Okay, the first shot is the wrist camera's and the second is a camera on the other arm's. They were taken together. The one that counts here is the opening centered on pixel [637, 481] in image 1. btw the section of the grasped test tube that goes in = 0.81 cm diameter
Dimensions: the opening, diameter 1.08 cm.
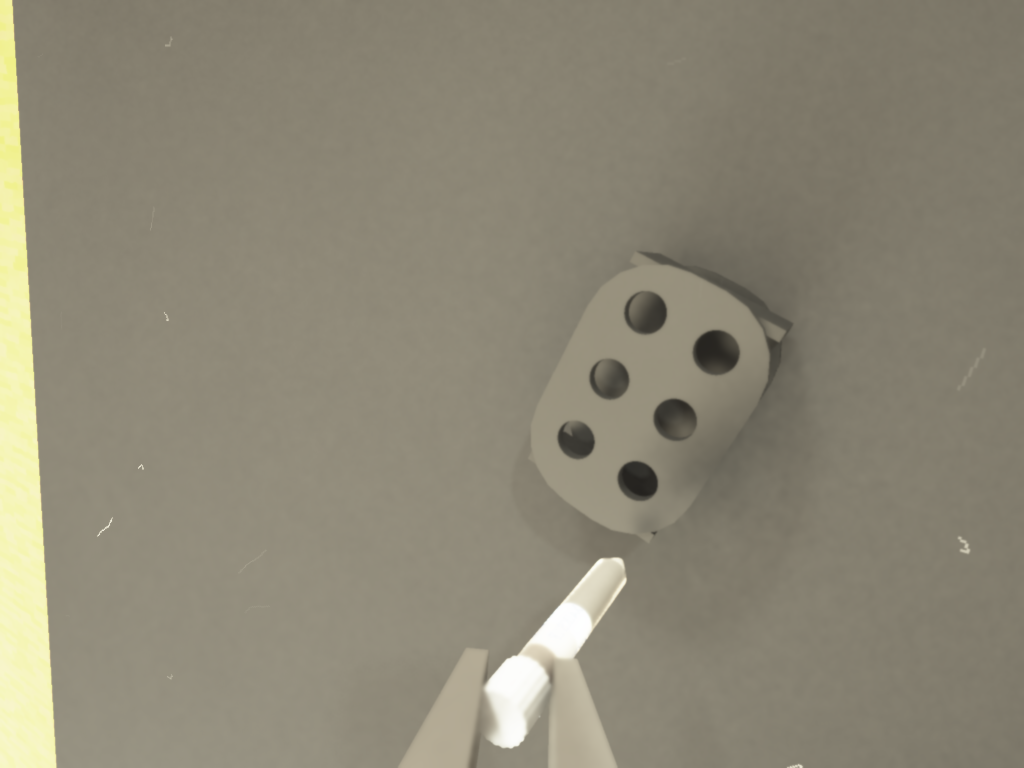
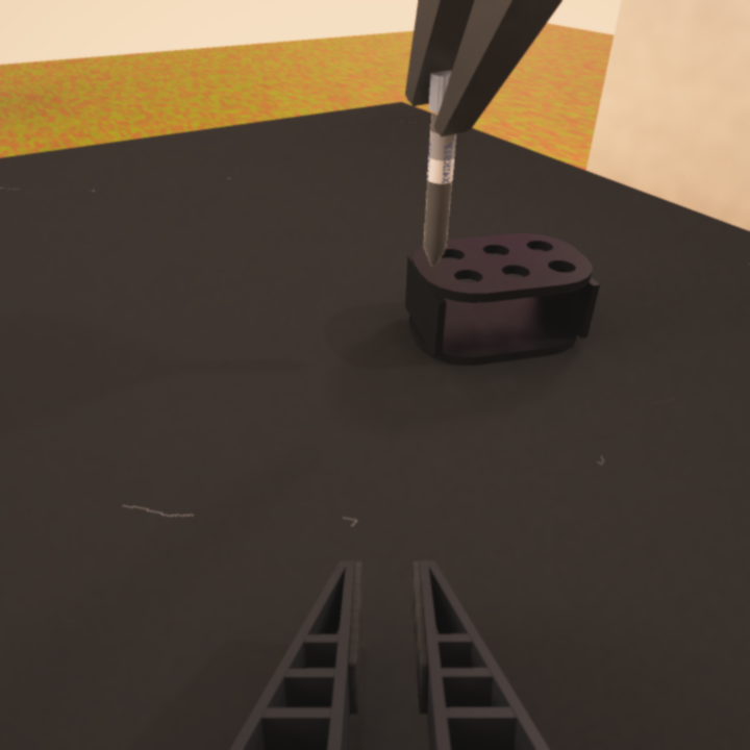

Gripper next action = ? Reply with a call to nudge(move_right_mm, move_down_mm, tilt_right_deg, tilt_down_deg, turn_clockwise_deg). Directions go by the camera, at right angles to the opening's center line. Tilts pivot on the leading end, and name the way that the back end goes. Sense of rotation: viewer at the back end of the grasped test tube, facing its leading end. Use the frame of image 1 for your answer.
nudge(1.2, -18.6, 0, 0, 0)
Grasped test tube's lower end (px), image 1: [619, 562]
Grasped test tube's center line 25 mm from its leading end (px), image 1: [583, 608]
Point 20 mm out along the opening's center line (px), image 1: [612, 506]
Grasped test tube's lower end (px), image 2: [433, 265]
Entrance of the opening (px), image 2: [468, 276]
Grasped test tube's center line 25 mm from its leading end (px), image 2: [438, 197]
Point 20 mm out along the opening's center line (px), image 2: [473, 226]
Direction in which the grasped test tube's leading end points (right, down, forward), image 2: [-0.01, 0.81, 0.58]
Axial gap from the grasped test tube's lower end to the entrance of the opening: 0.96 cm
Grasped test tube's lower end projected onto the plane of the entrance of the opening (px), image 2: [431, 289]
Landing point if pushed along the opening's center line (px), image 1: [630, 547]
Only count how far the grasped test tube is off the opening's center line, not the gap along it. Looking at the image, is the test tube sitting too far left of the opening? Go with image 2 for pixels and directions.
Yes
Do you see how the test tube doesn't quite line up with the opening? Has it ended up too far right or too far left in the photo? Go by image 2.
It's ended up too far left.
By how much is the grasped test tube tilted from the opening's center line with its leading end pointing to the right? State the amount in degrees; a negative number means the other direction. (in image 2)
0.0
